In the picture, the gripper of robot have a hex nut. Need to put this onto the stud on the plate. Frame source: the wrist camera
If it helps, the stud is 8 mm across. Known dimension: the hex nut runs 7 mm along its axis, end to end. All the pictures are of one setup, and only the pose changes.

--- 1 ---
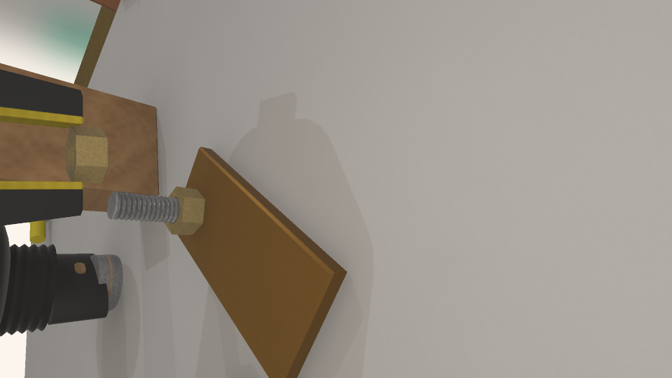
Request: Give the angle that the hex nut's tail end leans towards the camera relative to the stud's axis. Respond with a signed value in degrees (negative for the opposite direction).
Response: -0.6

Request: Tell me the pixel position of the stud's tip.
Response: [111, 205]

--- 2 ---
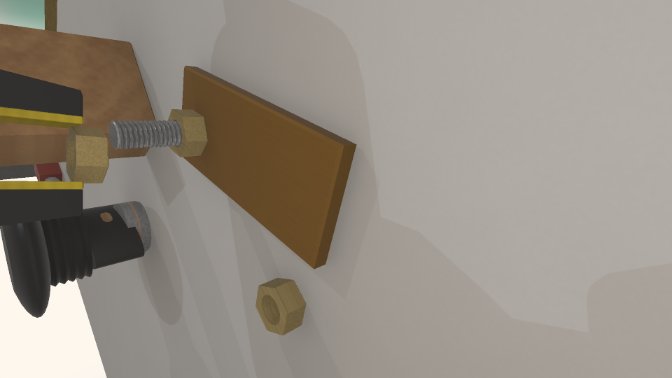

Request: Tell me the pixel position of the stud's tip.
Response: [113, 135]

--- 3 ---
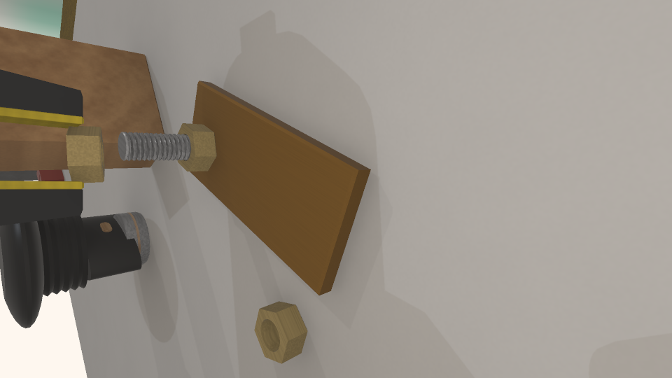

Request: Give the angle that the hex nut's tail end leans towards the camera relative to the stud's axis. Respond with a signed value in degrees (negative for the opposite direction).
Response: -15.3

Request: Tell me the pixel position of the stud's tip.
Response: [121, 146]
